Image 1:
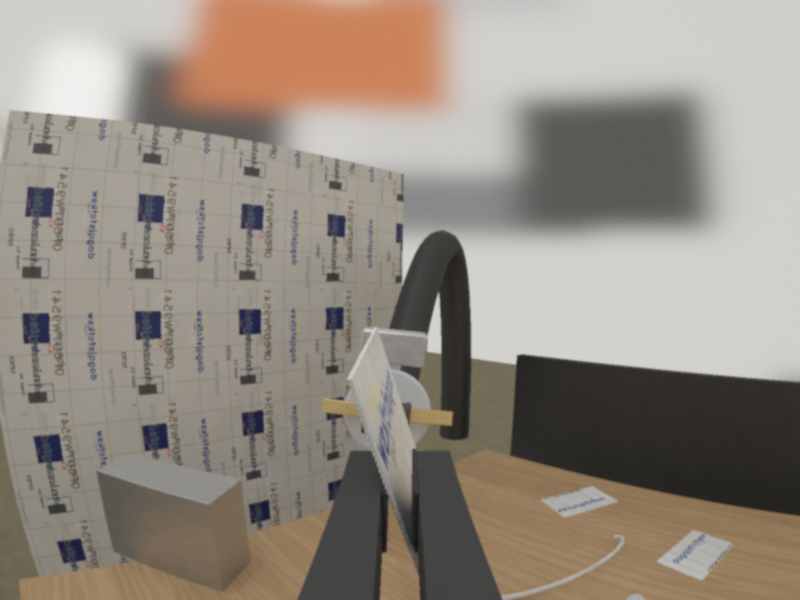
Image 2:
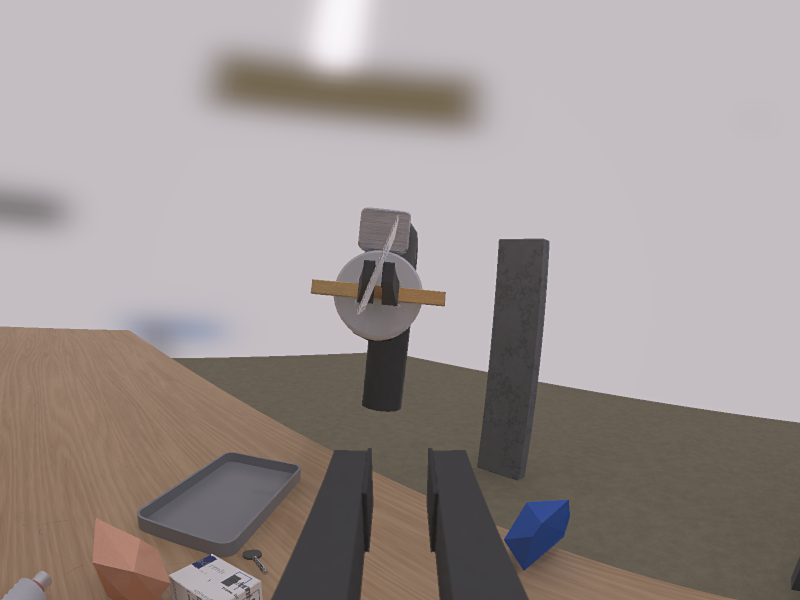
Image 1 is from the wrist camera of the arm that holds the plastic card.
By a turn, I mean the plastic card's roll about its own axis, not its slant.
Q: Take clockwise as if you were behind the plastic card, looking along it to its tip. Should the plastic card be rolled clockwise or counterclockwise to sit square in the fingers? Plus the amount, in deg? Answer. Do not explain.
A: Clockwise, 17 degrees
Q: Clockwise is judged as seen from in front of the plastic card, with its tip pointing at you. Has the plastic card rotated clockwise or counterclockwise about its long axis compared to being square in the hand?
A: Clockwise
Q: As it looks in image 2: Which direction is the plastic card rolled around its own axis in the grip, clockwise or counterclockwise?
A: Clockwise
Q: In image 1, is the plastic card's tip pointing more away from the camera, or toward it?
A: Away
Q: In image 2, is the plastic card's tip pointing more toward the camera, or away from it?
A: Toward
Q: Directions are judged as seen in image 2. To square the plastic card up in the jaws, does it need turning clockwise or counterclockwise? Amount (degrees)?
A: Counterclockwise, 17 degrees
